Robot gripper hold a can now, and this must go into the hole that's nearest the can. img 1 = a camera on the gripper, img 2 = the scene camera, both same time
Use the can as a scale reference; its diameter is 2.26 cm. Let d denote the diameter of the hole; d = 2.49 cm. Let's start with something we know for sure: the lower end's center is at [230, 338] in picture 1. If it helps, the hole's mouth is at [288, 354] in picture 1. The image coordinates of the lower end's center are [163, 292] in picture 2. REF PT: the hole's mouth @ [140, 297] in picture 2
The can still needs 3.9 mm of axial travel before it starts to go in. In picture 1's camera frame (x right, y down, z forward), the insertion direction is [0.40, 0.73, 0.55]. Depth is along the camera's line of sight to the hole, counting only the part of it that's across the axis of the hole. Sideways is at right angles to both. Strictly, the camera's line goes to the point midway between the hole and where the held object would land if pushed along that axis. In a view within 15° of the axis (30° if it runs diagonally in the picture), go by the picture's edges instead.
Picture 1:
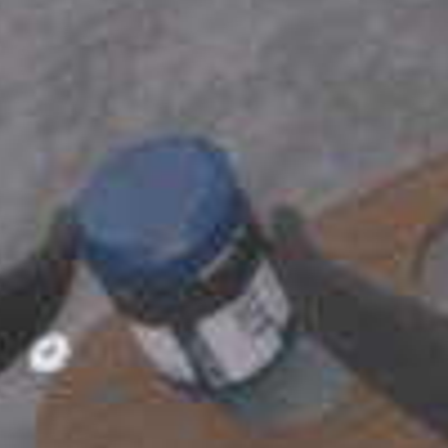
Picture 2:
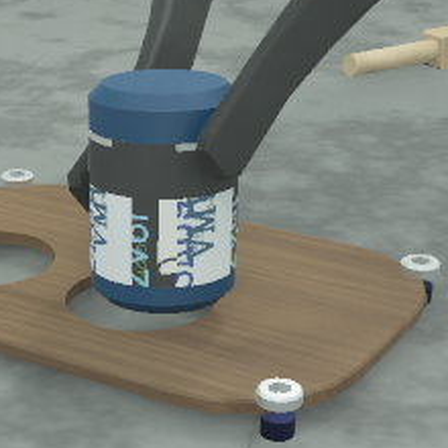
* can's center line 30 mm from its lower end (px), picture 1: [152, 204]
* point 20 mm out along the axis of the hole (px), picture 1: [234, 264]
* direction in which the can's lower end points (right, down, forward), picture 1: [0.36, 0.71, 0.60]
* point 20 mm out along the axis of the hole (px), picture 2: [140, 181]
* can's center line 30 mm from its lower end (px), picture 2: [164, 101]
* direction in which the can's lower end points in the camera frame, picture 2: [0.01, 0.89, 0.45]
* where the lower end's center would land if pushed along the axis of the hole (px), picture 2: [162, 315]
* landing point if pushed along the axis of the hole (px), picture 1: [240, 354]

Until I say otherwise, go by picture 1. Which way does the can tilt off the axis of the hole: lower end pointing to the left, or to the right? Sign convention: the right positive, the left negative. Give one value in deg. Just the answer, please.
-1

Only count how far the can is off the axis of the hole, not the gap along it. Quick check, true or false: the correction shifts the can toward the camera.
True

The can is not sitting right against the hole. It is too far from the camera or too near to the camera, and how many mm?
Too far from the camera, by 4.9 mm.

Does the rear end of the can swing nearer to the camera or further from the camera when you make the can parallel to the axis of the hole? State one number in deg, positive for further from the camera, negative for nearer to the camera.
4
